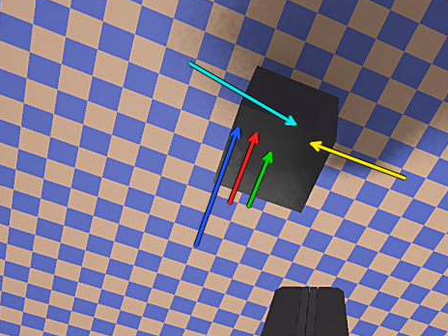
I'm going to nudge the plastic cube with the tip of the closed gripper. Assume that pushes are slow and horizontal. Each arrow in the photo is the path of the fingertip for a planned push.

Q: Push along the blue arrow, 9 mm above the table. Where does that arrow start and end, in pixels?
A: From (196, 245) to (237, 128)

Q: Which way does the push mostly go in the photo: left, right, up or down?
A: up

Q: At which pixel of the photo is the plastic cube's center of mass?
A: (278, 138)

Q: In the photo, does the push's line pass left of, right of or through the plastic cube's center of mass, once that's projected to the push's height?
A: Left of it

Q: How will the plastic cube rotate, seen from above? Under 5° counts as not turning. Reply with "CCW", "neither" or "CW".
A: CW
